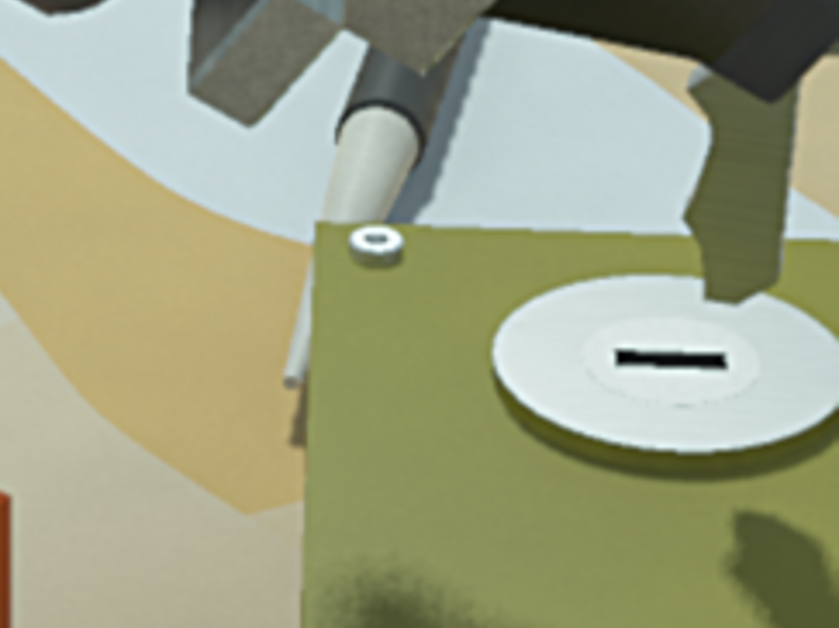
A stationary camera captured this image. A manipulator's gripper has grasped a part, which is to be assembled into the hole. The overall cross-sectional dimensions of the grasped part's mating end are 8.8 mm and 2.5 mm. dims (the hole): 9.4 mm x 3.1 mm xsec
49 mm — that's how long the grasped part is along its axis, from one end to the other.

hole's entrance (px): [670, 360]
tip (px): [722, 294]
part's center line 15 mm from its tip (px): [736, 148]
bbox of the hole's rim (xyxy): [613, 349, 728, 371]
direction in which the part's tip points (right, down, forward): [0.05, 0.78, 0.63]
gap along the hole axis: 12.1 mm
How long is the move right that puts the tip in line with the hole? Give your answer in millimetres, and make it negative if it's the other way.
-3.8
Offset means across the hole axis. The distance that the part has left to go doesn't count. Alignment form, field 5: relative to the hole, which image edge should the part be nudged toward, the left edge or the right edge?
Left edge
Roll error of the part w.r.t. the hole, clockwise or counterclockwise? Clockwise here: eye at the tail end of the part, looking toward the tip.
clockwise
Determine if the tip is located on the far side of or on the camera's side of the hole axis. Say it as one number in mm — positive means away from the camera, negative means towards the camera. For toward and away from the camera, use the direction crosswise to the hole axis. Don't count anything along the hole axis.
-10.0
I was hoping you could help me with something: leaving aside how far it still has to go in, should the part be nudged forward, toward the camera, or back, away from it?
back
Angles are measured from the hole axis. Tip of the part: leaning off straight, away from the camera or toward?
Away
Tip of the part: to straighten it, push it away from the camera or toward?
Toward
